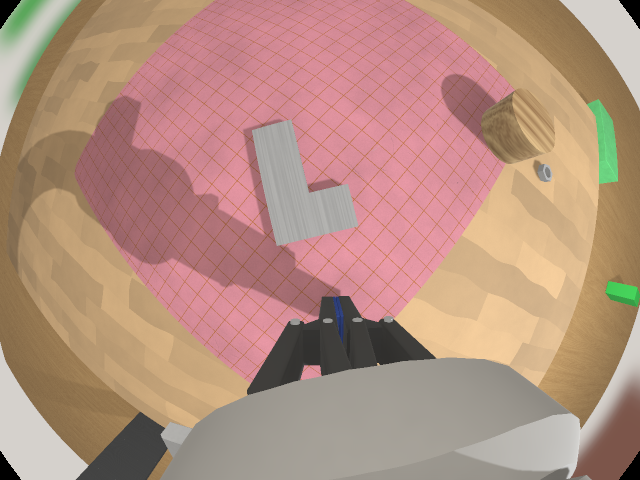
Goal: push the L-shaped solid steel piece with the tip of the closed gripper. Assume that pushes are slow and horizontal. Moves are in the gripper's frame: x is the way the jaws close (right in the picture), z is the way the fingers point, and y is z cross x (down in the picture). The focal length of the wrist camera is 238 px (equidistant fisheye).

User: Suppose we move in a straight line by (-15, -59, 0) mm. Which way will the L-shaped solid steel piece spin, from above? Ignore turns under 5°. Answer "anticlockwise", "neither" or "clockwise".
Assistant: neither
